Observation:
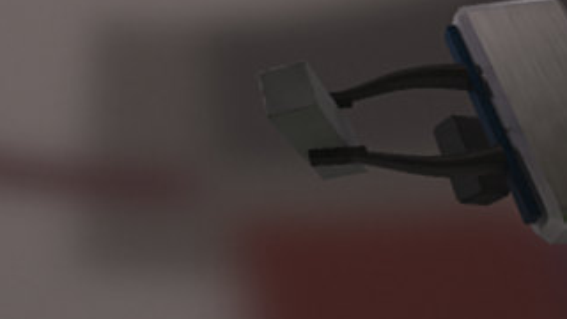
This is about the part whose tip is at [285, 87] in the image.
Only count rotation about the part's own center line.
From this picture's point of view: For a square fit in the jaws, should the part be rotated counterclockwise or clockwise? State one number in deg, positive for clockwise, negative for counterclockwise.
2

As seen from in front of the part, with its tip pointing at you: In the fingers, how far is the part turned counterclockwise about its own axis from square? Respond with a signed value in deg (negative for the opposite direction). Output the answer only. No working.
2

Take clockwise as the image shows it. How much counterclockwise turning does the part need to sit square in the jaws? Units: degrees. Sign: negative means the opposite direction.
-2
